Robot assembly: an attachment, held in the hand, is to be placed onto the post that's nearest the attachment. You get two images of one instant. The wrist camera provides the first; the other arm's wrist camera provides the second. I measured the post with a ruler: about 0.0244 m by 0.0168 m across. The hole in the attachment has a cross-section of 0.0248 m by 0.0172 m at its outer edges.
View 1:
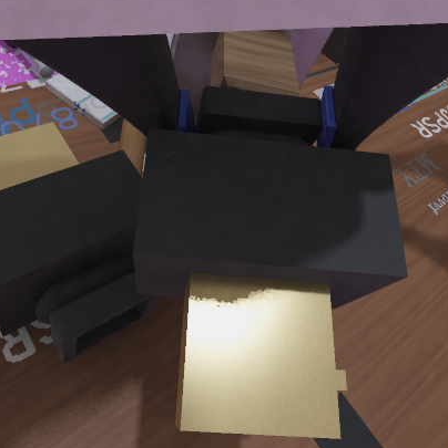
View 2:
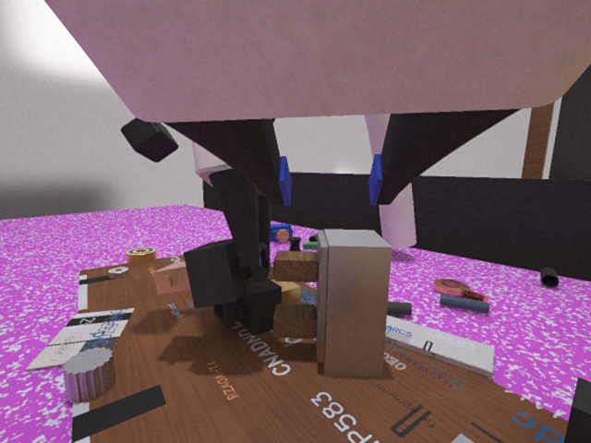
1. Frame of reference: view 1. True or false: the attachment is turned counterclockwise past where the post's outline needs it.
True

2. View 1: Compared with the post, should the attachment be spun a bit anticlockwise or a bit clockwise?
clockwise

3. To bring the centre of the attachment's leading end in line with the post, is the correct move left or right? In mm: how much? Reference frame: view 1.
right, 0.1 mm

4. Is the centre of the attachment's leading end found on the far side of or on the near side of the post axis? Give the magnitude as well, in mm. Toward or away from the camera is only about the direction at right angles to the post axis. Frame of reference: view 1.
near side, 3.7 mm

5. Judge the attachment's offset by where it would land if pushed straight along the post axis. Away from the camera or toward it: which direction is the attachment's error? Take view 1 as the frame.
Toward the camera.

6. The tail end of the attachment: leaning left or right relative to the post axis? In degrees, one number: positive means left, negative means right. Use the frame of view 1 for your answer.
3

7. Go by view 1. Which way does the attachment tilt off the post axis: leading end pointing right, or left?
right

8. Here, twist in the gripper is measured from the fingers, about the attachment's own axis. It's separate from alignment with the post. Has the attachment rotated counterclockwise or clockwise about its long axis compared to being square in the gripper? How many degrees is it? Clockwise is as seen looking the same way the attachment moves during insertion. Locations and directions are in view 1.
clockwise, 13°

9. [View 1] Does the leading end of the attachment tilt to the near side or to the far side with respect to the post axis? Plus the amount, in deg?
near side, 11°

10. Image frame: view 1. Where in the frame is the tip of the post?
(253, 108)

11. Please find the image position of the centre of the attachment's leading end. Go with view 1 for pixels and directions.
(253, 118)

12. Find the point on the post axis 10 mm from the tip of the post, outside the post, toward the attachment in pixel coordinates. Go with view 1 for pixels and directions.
(254, 131)

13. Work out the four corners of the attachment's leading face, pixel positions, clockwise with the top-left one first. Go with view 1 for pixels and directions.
(203, 84), (323, 98), (294, 145), (194, 134)

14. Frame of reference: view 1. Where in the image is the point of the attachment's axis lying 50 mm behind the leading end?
(252, 284)

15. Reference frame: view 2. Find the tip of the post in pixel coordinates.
(274, 265)

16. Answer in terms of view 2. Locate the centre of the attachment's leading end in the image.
(264, 260)

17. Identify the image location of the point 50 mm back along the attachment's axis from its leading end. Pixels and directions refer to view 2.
(203, 271)

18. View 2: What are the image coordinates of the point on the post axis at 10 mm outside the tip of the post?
(262, 265)

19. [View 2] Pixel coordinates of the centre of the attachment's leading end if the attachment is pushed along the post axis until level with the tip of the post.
(275, 260)

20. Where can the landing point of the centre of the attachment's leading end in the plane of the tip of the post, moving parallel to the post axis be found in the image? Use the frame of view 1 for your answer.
(252, 99)

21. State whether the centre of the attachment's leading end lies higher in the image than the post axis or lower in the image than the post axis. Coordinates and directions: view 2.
higher

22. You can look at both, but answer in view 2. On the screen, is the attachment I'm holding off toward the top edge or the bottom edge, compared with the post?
top
